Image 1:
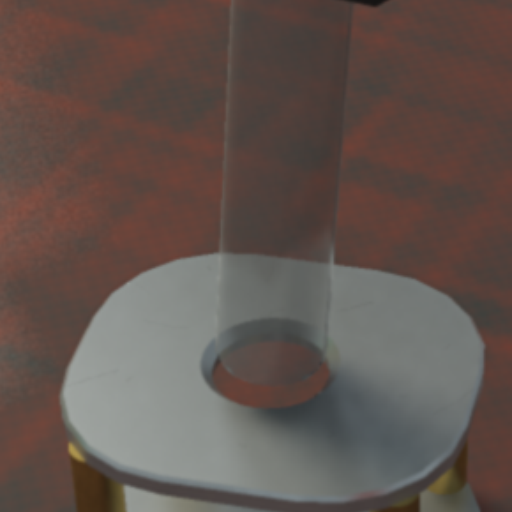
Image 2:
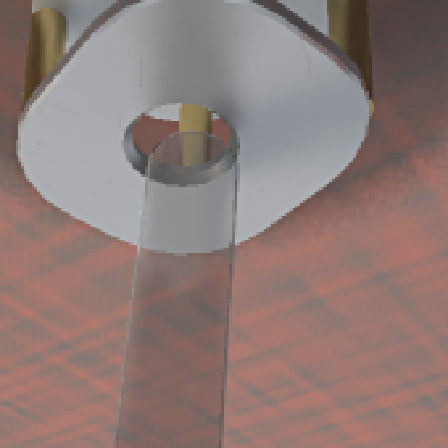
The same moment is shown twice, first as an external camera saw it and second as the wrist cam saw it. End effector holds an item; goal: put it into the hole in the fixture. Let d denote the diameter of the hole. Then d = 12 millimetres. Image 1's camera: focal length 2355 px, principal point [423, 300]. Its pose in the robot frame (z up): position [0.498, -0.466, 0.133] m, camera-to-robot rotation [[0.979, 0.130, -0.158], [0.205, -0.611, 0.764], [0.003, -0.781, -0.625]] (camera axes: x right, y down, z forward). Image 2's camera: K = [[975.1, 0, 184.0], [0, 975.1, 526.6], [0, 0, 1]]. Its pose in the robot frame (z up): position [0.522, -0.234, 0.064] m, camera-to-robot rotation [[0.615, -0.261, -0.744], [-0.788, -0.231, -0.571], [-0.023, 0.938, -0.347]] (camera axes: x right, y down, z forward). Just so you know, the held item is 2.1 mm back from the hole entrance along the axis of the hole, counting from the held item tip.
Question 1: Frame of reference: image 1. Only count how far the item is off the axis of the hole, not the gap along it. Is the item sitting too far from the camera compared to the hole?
No

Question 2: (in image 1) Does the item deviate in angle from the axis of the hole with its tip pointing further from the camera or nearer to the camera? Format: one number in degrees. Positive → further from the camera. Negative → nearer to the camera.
-5

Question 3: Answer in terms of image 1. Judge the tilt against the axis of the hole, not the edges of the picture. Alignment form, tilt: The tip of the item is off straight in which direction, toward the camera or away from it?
The tip is off straight by 5° toward the camera.
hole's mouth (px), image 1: [270, 362]
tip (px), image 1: [270, 357]
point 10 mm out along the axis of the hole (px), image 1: [266, 284]
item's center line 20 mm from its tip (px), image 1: [281, 185]
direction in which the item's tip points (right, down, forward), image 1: [-0.09, 0.83, 0.55]
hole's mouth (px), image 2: [181, 147]
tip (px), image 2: [193, 164]
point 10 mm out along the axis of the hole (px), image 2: [179, 215]
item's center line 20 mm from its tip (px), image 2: [182, 293]
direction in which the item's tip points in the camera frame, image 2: [0.07, -0.89, 0.45]
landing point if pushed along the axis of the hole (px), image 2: [193, 150]
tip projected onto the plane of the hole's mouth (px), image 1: [271, 372]

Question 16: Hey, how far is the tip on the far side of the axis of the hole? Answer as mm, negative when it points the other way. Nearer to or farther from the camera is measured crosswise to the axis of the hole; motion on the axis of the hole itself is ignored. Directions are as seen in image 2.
1
